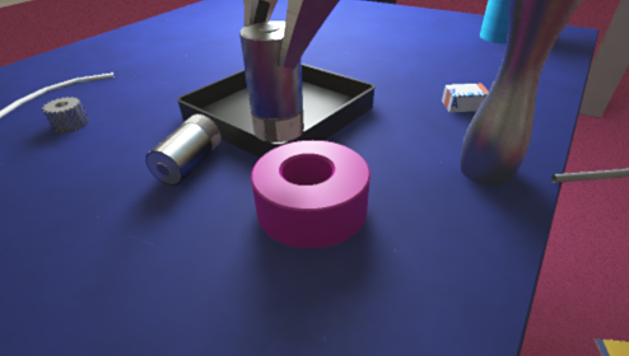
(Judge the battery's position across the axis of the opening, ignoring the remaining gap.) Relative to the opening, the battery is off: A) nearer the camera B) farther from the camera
B

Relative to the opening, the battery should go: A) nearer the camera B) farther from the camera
A

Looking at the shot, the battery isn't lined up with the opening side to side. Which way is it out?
Left

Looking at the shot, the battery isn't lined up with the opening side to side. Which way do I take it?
Right
